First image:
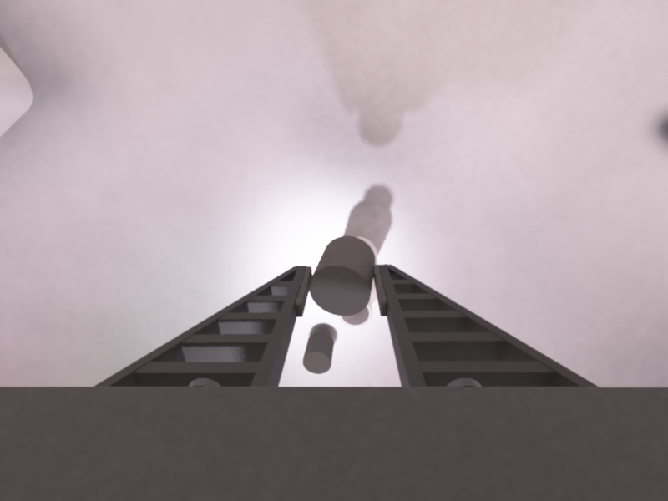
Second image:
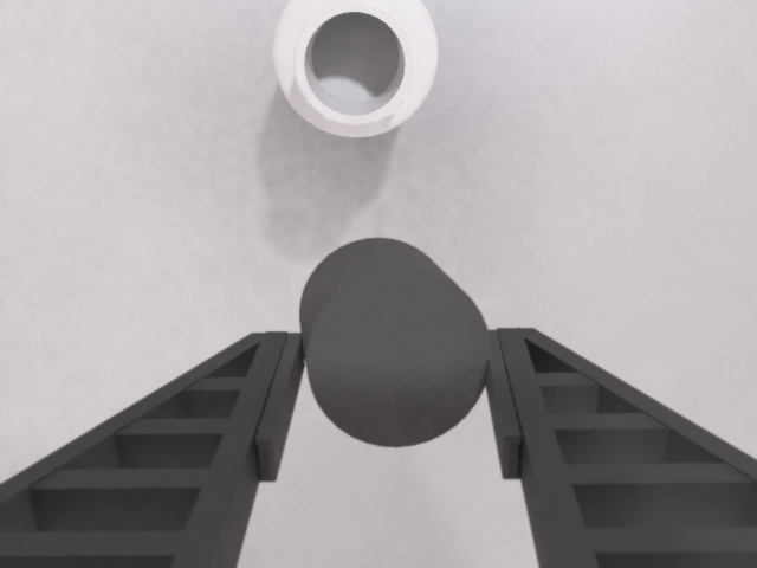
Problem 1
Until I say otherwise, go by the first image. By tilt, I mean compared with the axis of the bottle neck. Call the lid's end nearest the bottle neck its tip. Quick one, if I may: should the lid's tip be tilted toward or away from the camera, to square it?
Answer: Away

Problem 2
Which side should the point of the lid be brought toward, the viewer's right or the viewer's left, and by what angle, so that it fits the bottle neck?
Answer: The viewer's left, 6°

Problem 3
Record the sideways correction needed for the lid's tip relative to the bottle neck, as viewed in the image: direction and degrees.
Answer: Left, 6°

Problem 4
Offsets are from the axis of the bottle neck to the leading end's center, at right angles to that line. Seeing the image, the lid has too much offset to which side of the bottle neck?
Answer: The left

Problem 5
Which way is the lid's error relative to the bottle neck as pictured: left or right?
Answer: Left

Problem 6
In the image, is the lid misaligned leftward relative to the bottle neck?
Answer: Yes

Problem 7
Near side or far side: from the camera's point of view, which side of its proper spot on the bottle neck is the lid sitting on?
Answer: Near side

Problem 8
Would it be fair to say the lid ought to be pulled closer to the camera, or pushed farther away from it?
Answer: pushed
